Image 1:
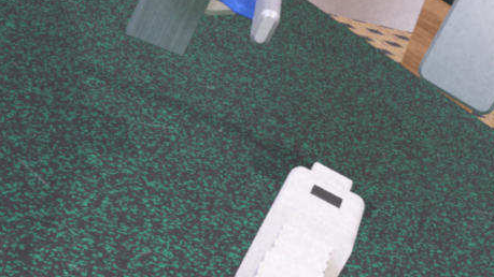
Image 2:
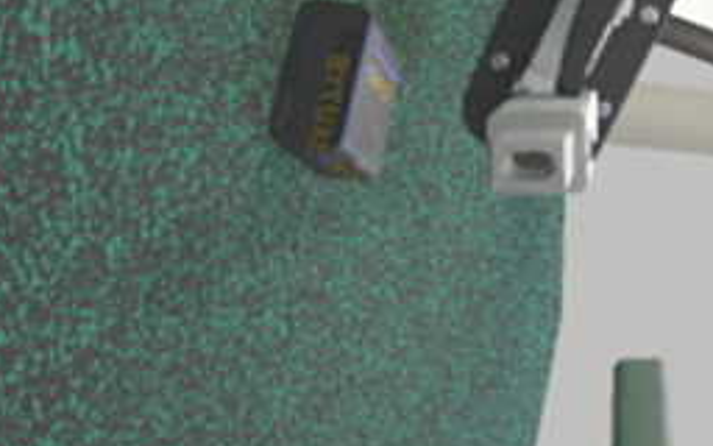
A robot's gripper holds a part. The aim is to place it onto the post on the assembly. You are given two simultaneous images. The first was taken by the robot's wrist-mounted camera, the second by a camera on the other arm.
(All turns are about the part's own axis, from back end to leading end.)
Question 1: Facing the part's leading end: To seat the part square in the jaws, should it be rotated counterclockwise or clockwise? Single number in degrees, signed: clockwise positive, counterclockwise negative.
27.1

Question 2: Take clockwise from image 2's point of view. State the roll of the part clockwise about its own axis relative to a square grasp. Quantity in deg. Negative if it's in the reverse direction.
-27.1

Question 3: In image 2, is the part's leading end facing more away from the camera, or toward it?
toward

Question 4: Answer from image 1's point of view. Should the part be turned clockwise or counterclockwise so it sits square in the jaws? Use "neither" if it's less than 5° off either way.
counterclockwise

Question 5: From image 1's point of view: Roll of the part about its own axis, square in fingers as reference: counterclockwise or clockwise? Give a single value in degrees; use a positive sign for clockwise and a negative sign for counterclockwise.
27.1
